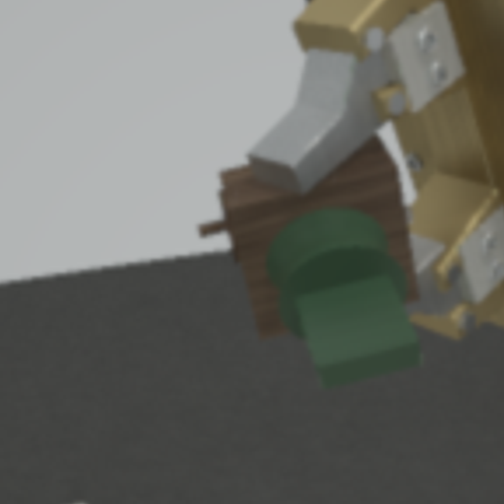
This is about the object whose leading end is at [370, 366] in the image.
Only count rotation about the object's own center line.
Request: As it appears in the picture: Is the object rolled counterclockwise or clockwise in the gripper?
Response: clockwise
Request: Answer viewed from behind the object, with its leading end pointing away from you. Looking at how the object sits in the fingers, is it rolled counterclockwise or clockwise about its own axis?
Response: counterclockwise
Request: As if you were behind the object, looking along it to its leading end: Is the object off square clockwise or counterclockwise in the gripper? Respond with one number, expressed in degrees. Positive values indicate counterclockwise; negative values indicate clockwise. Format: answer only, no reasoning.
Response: 10
